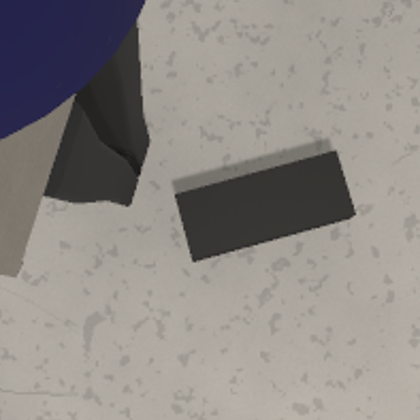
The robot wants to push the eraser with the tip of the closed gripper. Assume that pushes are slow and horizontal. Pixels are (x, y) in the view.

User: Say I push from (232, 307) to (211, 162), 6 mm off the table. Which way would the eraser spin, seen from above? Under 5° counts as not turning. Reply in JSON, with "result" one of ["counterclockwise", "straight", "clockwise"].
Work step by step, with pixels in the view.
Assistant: In the view, it goes mostly up.
The center of mass is at (264, 206).
The push's line passes left of the center of mass.
Pushing up, left of the center of mass, turns it clockwise.
Answer: {"result": "clockwise"}
